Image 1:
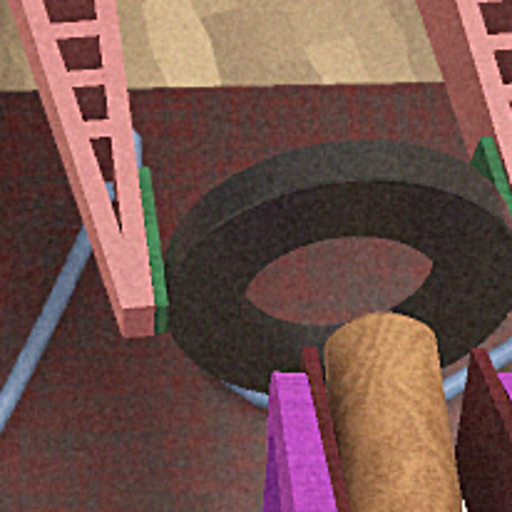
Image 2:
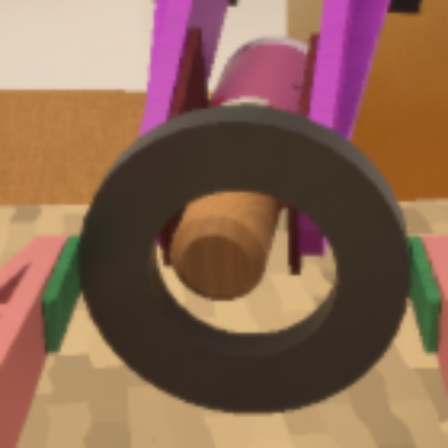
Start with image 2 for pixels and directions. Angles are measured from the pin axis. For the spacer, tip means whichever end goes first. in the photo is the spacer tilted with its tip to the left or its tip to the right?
left
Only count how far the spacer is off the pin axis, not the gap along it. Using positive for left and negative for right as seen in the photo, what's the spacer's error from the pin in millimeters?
-4 mm
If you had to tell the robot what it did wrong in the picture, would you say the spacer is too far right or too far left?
I'd say it's too far right.
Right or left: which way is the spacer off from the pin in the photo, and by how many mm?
Right, 4 mm
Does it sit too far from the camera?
No.
